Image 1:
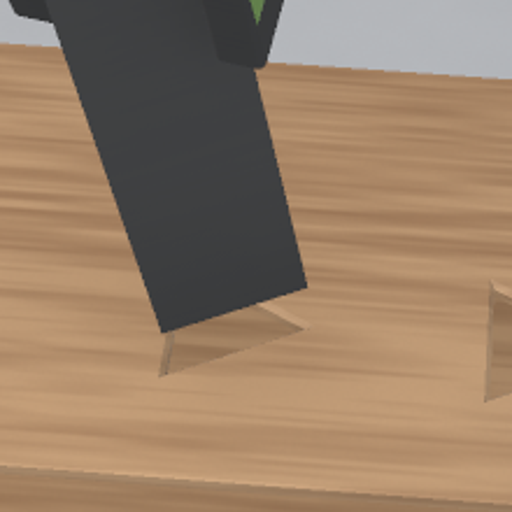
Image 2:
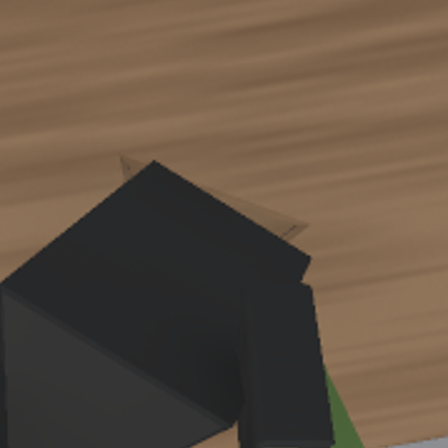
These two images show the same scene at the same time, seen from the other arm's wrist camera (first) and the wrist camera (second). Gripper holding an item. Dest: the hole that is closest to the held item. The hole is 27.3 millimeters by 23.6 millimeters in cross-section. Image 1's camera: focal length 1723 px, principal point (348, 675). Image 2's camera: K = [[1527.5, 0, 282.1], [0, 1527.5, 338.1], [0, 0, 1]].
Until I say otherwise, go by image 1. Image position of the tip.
(225, 284)

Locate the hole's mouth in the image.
(218, 319)

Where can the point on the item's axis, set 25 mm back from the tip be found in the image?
(192, 173)

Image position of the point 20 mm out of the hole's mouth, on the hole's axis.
(213, 235)

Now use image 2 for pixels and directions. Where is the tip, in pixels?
(207, 252)

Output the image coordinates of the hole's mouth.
(195, 244)

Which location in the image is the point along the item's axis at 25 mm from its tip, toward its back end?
(175, 294)

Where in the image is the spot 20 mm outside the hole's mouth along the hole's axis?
(196, 270)

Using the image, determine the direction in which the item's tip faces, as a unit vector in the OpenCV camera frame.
[0.12, -0.27, 0.95]

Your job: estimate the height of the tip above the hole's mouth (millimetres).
9 mm

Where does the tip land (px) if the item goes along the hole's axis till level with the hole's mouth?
(206, 241)

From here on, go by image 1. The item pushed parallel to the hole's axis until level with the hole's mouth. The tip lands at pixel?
(227, 319)

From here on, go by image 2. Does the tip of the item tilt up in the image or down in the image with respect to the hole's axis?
up

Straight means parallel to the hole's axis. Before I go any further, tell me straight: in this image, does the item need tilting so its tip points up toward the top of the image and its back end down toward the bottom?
No

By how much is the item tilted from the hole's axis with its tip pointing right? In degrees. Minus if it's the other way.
11

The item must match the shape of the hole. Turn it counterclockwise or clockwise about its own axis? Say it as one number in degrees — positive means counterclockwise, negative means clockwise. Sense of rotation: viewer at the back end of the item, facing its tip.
10

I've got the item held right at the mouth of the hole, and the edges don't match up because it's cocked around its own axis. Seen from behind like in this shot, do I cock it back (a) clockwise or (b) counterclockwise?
b

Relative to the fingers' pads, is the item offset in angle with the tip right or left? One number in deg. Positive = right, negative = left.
13
